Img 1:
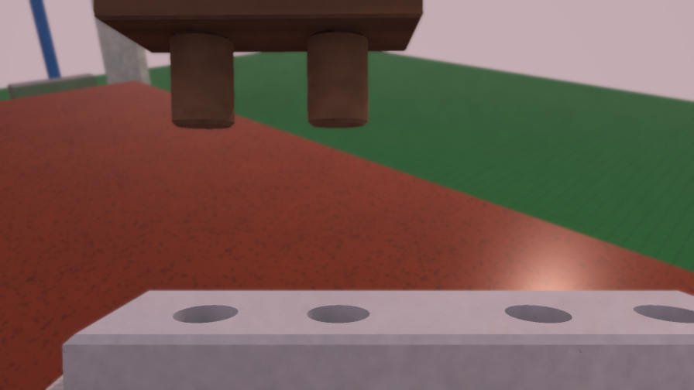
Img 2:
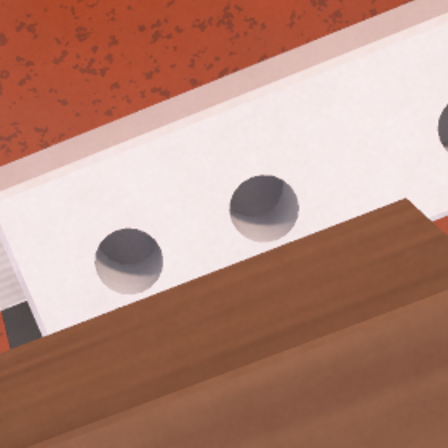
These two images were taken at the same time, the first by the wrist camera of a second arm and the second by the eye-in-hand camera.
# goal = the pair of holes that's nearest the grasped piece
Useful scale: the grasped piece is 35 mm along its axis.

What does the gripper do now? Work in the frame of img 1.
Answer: It's lined up and straight, so slide it straight in.
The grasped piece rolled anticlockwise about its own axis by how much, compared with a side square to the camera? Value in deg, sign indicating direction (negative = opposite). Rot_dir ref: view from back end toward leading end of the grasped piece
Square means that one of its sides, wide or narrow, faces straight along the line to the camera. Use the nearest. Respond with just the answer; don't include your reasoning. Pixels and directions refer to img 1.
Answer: -9
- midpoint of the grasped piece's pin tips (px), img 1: [270, 126]
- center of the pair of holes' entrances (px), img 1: [272, 313]
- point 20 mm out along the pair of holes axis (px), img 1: [271, 180]
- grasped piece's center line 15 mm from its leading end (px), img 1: [269, 23]
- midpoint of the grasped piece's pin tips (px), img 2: [216, 310]
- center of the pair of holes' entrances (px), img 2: [196, 235]
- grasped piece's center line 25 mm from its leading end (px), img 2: [245, 420]
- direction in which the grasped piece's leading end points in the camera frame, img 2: [0.04, -0.11, 0.99]
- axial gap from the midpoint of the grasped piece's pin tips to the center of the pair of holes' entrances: 28 mm
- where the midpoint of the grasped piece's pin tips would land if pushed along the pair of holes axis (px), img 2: [195, 234]
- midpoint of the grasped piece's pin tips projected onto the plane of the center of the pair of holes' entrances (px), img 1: [272, 313]
